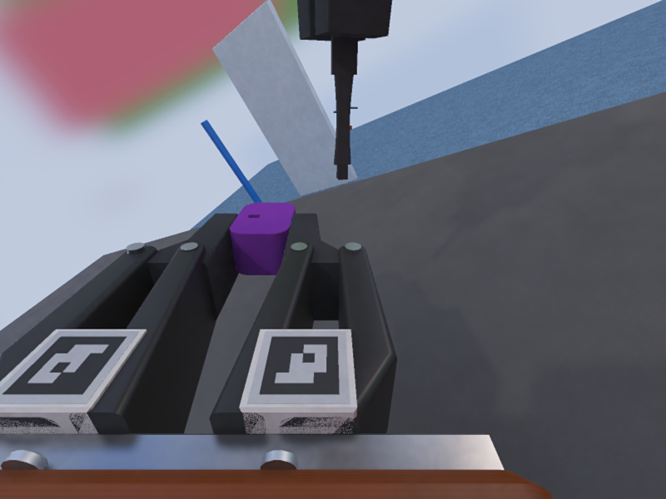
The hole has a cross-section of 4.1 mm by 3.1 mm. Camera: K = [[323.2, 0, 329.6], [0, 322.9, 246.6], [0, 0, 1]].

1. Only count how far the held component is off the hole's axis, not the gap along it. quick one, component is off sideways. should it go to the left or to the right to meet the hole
to the left
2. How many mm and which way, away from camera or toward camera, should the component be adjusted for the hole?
8.5 mm toward the camera.
